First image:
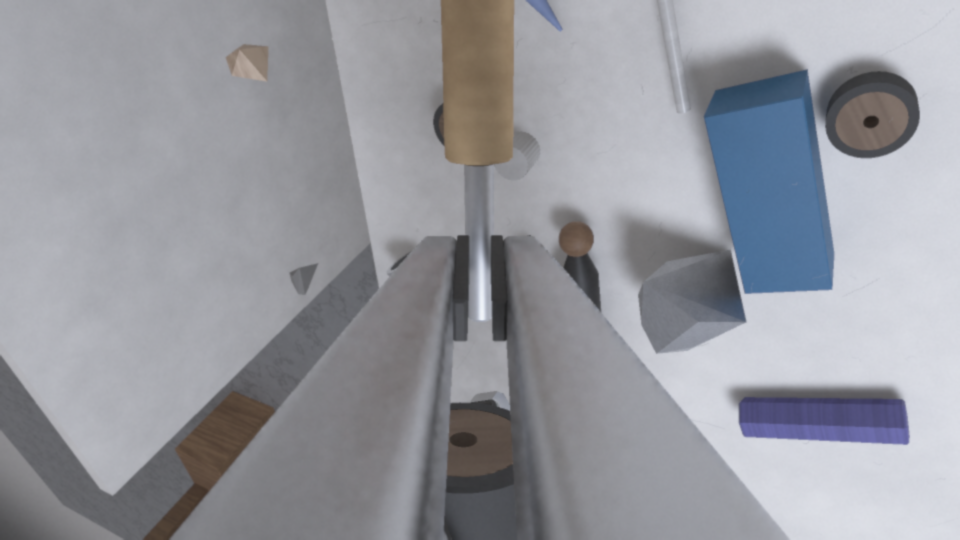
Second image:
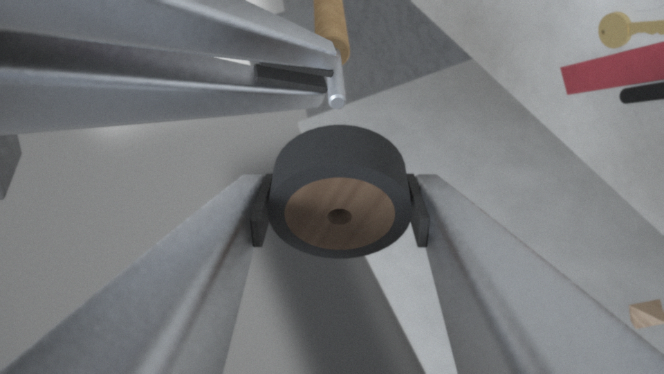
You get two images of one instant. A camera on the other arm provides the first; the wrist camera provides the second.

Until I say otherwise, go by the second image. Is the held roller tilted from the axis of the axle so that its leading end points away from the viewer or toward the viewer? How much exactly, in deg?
0°

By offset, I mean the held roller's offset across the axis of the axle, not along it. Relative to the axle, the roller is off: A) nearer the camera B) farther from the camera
B

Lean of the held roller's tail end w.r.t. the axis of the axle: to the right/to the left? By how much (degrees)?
3° left

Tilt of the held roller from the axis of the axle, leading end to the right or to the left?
right
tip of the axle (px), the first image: (480, 317)
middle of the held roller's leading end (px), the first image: (463, 439)
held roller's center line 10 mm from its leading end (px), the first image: (463, 481)
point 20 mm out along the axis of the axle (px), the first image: (481, 407)
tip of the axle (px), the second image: (337, 103)
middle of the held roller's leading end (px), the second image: (339, 175)
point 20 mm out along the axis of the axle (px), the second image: (341, 145)
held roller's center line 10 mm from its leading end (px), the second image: (339, 203)
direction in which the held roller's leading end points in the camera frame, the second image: [0.01, -0.71, 0.70]
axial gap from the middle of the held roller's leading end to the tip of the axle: 27.8 mm
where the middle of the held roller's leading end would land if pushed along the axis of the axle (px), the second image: (334, 113)
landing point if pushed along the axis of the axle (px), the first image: (461, 317)

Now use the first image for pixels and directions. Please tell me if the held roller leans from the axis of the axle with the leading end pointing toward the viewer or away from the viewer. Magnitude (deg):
3° away

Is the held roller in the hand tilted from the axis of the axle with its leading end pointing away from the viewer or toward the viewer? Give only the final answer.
away
